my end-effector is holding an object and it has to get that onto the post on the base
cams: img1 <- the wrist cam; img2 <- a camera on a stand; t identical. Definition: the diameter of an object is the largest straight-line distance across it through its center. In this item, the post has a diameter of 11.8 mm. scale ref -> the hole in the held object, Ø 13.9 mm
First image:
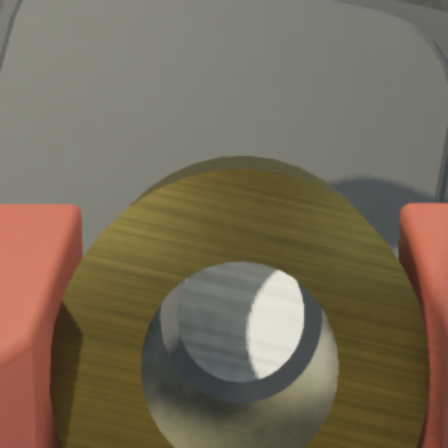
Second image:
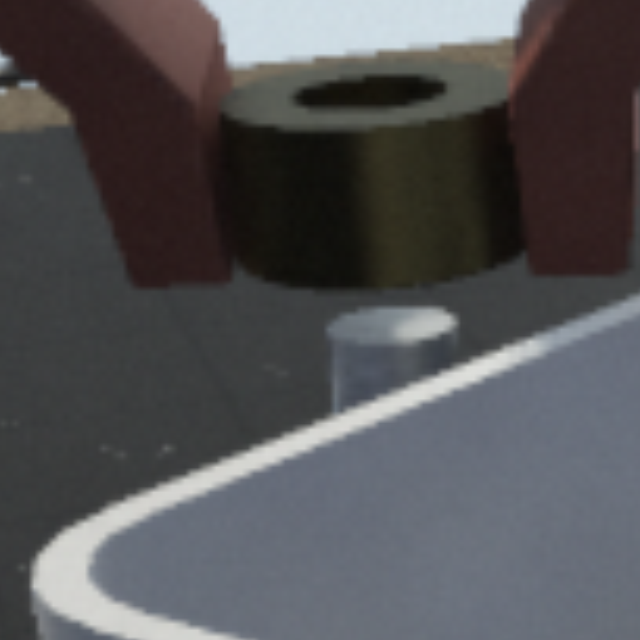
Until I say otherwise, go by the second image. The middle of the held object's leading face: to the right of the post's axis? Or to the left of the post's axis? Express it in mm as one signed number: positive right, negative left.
0.3
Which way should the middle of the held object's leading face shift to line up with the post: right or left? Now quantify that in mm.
0.3 mm left
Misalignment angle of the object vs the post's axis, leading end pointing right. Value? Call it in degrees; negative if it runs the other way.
1
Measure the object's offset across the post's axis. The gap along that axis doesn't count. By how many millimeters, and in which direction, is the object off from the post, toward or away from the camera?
1.3 mm away from the camera
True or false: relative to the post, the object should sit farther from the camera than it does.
False
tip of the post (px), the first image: (240, 314)
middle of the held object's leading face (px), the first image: (241, 315)
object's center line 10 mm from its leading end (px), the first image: (240, 348)
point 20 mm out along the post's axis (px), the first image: (240, 380)
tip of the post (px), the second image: (390, 325)
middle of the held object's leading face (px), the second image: (386, 249)
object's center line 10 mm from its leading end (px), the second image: (375, 141)
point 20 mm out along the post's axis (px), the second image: (370, 107)
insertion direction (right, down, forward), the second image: [0.03, 0.92, 0.39]
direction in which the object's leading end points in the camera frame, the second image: [0.04, 0.92, 0.39]
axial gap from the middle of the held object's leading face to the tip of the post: 6.7 mm
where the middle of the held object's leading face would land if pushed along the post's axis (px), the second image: (393, 320)
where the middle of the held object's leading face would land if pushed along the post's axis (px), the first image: (241, 298)
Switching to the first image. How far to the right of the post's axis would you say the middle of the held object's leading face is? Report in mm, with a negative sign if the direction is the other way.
0.0
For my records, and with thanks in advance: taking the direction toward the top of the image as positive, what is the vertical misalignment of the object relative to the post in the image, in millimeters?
+1.4 mm
